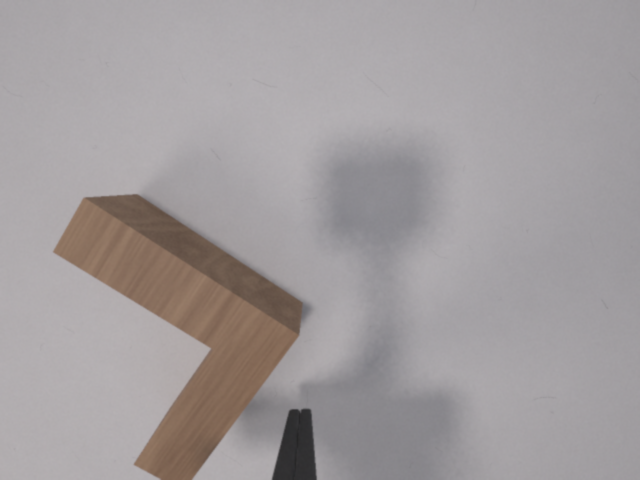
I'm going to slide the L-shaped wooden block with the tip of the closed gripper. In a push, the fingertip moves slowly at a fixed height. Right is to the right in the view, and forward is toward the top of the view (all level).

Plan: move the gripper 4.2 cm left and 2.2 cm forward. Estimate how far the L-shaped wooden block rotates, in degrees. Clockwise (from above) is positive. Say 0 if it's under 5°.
15
